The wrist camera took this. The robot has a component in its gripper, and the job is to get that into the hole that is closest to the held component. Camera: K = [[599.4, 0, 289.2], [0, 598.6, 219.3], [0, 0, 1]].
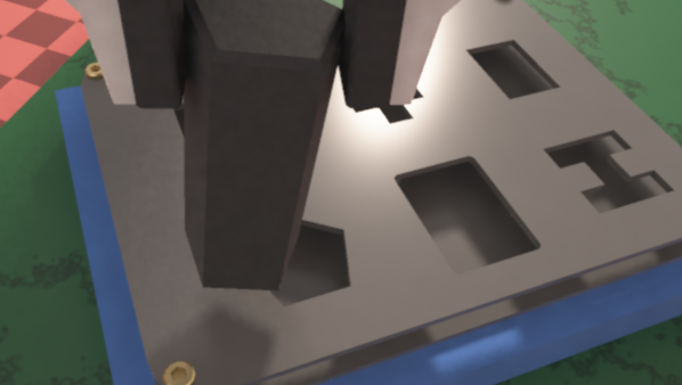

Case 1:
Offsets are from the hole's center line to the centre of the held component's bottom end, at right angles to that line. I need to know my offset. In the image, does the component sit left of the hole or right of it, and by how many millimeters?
Left of it, 13.2 mm
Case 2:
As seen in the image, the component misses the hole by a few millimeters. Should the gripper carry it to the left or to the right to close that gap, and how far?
To the right, 13.2 mm
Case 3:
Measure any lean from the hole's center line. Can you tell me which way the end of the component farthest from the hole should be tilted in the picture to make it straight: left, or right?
Left
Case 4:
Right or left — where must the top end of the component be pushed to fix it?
It must be pushed to the left.
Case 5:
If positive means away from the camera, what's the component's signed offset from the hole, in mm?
-6.9 mm
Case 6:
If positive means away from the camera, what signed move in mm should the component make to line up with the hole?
+6.9 mm
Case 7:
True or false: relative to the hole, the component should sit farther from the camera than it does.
True
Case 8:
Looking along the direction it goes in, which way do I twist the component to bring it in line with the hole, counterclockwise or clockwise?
Twist it 19° counterclockwise.
